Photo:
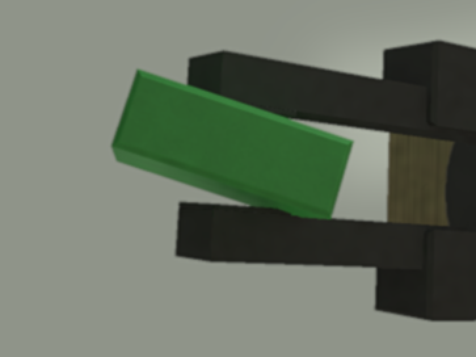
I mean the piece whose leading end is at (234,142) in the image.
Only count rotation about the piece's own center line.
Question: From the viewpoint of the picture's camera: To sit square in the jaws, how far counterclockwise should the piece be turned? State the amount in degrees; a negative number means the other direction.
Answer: 14

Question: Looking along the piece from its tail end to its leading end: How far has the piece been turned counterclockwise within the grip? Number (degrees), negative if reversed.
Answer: 14

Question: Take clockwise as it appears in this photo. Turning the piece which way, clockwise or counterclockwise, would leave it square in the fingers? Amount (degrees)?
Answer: counterclockwise, 14°

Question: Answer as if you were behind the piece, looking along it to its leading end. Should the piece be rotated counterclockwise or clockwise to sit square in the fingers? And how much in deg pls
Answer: clockwise, 14°
